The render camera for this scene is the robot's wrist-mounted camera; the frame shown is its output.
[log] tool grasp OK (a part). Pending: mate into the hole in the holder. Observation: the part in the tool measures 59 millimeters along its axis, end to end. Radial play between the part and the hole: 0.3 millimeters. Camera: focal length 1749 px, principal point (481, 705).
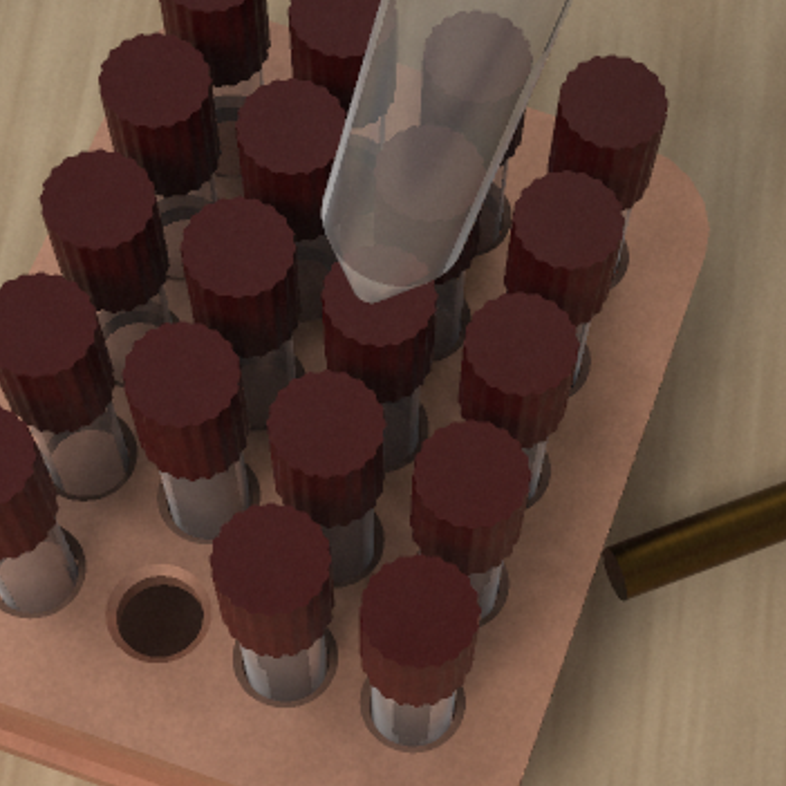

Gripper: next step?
Swing the part's back end 11° left, pivoting on its tip. Move the part 24.2 mm left and 10.7 mm away from the camera. Then slide it straight in.
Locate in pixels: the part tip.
(369, 287)
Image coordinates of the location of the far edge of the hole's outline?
(152, 573)
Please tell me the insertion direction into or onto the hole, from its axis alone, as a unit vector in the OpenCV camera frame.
[-0.06, 0.29, 0.96]
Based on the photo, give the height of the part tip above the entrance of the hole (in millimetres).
88.6
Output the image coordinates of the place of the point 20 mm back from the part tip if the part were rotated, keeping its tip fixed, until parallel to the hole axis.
(369, 123)
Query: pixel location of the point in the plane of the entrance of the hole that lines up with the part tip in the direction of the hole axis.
(370, 660)
